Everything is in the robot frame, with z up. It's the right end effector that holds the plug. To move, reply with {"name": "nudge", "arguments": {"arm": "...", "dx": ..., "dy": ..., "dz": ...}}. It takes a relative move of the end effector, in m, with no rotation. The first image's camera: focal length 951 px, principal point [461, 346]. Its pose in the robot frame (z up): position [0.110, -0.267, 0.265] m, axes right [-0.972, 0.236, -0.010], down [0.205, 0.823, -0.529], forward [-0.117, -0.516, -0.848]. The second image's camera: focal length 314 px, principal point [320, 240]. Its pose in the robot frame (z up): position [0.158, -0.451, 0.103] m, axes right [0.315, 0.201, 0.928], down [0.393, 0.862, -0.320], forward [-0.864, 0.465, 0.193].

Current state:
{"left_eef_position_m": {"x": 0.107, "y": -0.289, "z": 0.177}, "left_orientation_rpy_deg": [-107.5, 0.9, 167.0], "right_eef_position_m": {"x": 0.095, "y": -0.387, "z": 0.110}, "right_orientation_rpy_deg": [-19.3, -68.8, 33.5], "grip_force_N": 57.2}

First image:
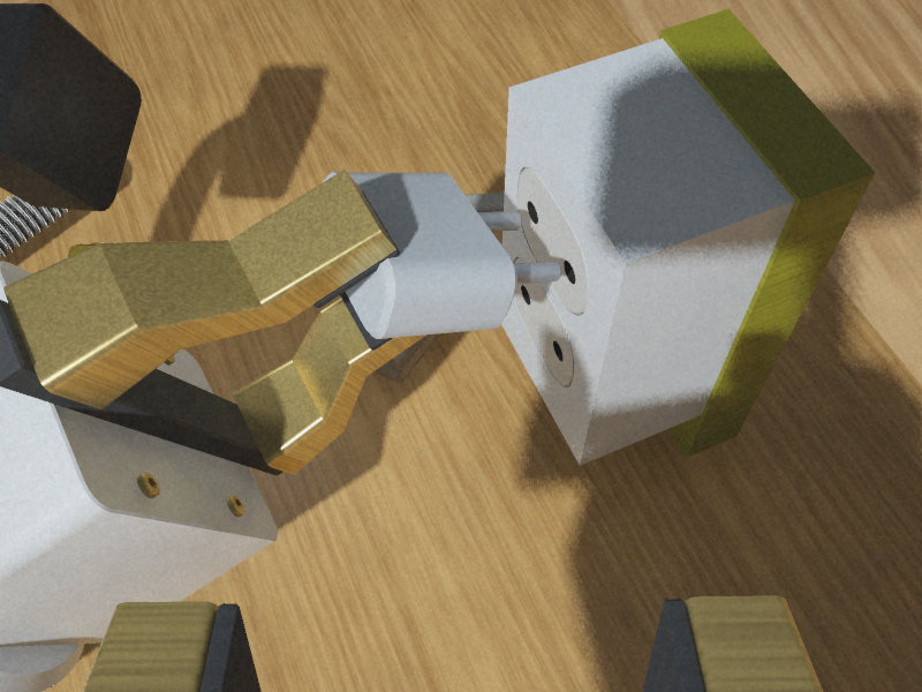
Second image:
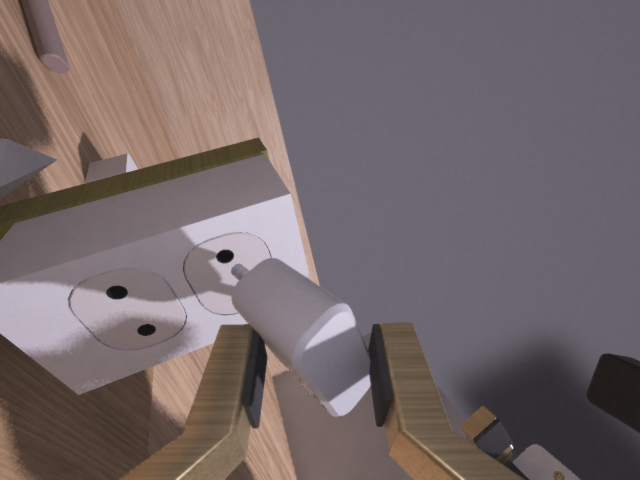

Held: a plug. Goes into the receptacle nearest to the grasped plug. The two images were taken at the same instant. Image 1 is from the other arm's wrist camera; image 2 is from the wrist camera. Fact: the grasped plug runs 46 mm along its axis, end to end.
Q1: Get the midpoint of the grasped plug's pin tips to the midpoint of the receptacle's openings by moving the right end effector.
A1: {"name": "nudge", "arguments": {"arm": "right", "dx": -0.004, "dy": -0.003, "dz": -0.004}}
